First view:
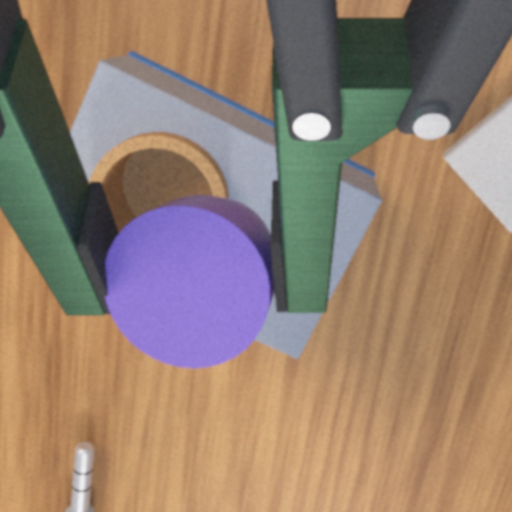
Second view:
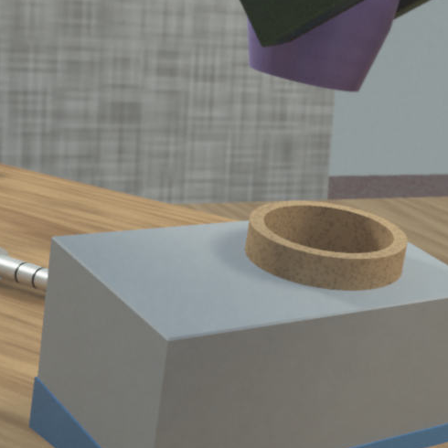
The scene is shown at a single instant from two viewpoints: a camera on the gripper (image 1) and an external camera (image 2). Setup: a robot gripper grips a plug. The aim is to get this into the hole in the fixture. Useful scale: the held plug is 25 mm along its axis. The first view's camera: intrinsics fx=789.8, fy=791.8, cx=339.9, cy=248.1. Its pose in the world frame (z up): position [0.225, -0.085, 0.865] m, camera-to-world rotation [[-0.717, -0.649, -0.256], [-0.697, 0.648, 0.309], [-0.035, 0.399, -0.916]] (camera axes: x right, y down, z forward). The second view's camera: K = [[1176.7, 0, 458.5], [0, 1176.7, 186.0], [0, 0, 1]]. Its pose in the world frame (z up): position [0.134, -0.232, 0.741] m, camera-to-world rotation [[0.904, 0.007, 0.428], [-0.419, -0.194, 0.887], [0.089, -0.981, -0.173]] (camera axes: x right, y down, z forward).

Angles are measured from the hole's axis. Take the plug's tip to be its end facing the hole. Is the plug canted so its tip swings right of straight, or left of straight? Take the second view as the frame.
Left

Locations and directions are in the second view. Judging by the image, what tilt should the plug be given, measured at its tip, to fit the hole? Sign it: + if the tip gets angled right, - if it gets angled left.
3°

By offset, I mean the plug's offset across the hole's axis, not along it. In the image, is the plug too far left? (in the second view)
Yes

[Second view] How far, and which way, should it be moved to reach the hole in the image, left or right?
10 mm right

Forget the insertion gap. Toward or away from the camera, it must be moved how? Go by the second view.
Away from the camera

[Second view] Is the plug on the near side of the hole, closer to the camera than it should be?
Yes

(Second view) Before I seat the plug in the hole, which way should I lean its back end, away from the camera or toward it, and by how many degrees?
Toward the camera, by 7 degrees.

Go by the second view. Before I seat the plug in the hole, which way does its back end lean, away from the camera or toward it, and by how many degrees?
Away from the camera, by 7 degrees.
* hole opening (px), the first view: (156, 205)
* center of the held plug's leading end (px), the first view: (222, 248)
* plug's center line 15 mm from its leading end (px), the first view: (201, 271)
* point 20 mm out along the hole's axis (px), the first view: (139, 225)
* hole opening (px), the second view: (329, 228)
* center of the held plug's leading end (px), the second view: (304, 78)
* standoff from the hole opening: 35 mm
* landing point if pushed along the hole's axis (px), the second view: (277, 248)
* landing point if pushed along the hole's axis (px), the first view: (237, 209)

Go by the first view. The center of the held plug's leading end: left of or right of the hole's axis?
right

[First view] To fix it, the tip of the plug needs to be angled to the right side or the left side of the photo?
It needs to be angled to the left side.

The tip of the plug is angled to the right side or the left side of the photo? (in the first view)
It is angled to the right side.
